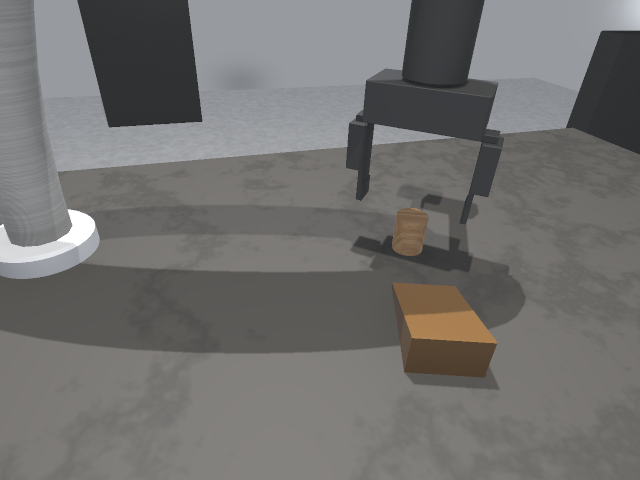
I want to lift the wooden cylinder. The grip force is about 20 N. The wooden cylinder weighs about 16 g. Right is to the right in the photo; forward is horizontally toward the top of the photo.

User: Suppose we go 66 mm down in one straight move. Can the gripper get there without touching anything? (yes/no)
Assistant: no
